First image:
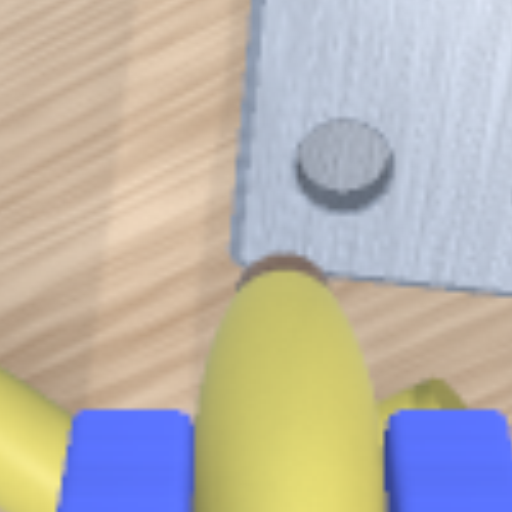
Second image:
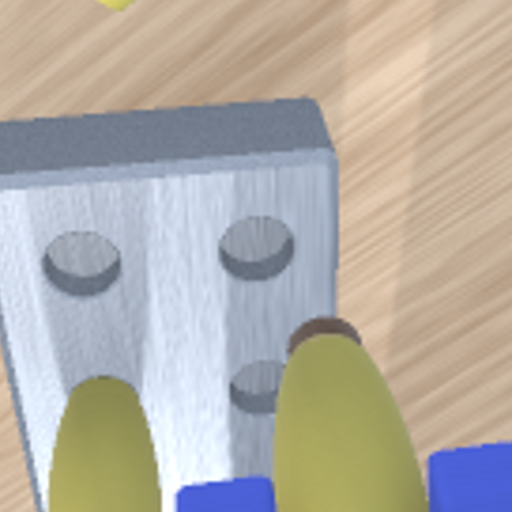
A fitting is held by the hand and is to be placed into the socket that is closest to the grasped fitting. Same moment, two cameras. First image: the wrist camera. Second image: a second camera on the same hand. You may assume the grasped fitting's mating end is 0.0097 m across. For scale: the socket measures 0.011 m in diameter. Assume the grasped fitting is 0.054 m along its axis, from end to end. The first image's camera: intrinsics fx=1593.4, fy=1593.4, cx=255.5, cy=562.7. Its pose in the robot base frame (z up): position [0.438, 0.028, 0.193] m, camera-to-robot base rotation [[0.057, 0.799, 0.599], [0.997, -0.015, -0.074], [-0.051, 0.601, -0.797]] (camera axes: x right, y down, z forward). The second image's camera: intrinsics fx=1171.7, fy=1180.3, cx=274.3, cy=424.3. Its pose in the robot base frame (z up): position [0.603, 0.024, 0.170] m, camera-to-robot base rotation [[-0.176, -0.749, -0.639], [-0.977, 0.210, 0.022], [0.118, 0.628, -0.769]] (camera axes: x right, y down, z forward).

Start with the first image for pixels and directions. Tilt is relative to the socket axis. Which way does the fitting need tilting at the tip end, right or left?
Right
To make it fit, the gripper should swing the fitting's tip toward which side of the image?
Right
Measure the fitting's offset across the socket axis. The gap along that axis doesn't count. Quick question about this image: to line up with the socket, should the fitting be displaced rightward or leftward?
It should be displaced rightward.
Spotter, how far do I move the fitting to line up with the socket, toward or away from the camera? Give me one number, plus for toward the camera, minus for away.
+2 mm
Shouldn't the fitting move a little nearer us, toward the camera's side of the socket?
Yes
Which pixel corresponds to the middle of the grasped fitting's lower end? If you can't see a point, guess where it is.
[283, 294]
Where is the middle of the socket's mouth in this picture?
[343, 168]
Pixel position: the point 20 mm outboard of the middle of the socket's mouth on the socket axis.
[341, 245]
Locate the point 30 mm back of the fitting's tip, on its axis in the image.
[287, 458]
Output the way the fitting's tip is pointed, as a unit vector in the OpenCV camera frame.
[0.00, -0.61, 0.79]
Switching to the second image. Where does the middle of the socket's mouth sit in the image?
[257, 251]
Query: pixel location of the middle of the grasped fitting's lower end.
[324, 346]
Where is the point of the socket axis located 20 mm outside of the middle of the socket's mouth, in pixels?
[273, 327]
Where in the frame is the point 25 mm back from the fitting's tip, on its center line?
[346, 475]
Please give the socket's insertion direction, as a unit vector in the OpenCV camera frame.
[-0.12, -0.63, 0.77]
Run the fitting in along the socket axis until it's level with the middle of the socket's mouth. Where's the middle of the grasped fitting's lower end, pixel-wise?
[295, 235]
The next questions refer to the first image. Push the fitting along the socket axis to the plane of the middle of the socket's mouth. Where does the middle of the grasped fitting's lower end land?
[292, 180]
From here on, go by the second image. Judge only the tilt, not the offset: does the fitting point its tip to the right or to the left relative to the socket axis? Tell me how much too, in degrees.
right, 2.9°
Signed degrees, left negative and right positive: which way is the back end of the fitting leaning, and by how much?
-2.9°
